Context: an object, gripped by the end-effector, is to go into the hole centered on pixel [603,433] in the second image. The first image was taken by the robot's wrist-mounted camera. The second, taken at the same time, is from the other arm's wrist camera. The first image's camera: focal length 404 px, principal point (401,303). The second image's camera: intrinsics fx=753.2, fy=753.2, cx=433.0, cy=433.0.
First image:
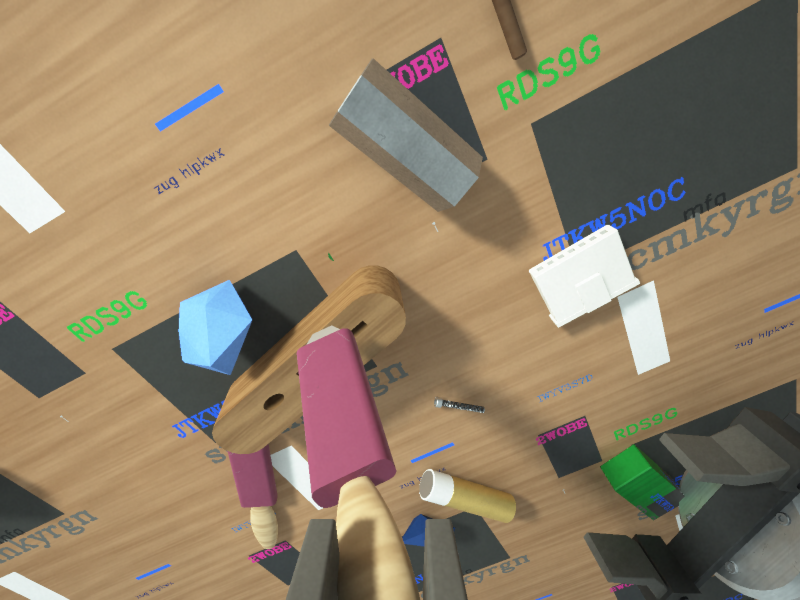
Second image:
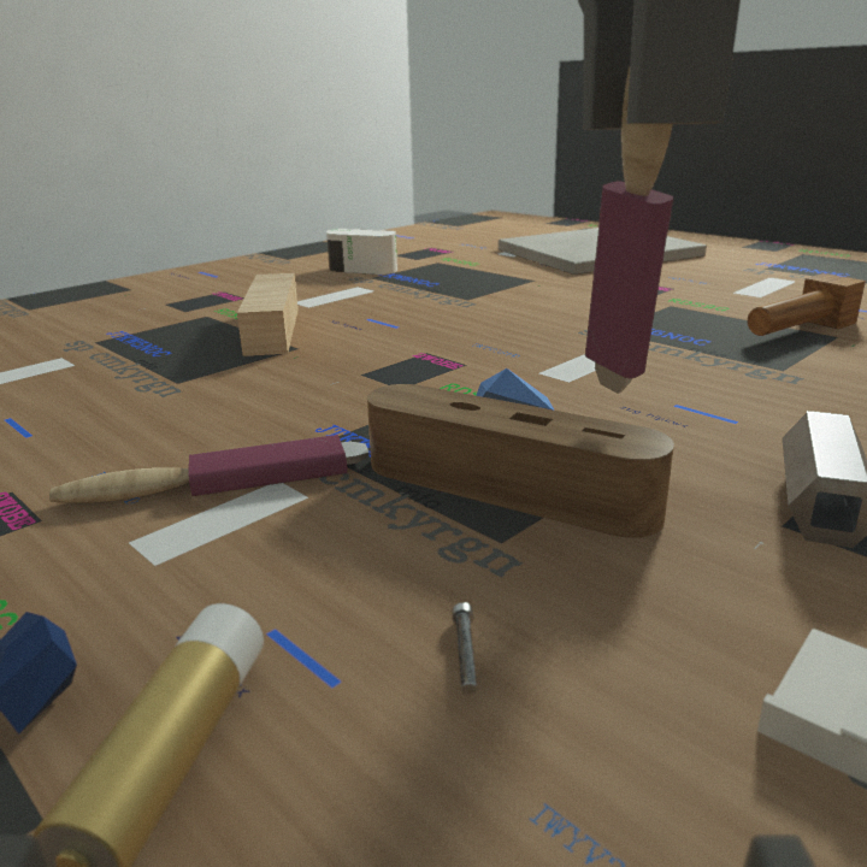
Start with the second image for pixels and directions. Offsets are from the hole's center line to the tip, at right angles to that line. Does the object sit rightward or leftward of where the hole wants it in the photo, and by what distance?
Rightward, 1 mm
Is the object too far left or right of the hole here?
right
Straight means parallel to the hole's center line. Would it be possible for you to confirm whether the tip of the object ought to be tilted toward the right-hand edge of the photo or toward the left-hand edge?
It ought to be tilted toward the right-hand edge.
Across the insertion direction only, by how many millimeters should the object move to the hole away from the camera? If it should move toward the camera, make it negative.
-11 mm
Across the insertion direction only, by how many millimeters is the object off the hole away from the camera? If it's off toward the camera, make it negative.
+11 mm
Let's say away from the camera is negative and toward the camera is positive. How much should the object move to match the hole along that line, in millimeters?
+11 mm
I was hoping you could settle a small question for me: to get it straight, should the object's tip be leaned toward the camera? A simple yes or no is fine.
Yes
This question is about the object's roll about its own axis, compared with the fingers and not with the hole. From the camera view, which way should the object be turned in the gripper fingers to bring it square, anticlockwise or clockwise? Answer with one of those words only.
clockwise
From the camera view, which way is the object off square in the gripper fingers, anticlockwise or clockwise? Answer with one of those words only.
anticlockwise
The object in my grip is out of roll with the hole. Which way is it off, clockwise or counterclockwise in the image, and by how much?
Clockwise, by 22.5°.
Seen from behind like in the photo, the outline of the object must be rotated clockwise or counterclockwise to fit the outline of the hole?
counterclockwise
